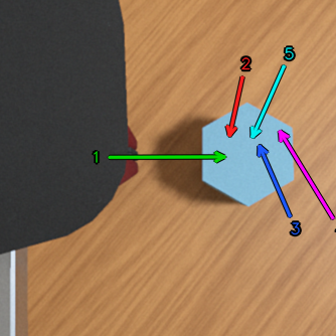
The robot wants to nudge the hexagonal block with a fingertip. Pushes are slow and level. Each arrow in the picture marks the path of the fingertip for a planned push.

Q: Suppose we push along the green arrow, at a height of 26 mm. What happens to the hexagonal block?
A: It slides along with almost no turn.
